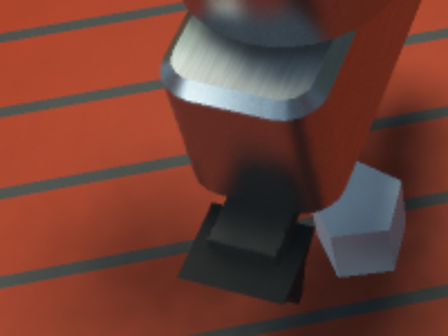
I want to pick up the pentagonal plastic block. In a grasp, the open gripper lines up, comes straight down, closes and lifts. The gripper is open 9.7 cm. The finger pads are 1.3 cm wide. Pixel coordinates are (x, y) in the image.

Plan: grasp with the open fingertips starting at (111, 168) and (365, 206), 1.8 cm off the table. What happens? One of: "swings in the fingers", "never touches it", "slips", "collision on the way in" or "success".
collision on the way in
